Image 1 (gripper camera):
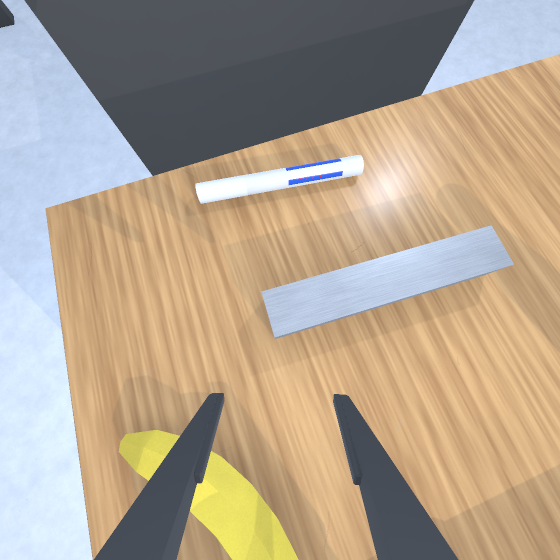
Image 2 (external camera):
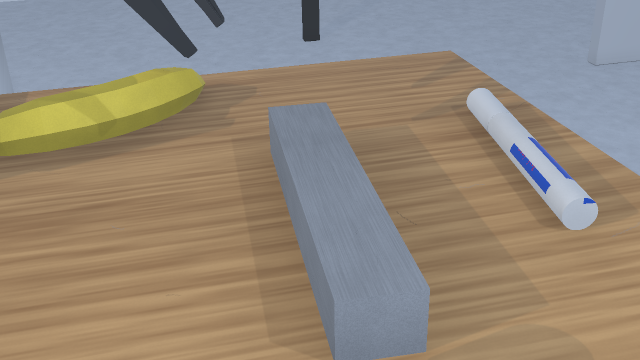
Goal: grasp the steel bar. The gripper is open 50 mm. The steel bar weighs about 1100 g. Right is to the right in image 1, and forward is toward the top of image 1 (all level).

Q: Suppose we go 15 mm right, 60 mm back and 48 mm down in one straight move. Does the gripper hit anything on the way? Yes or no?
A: Yes
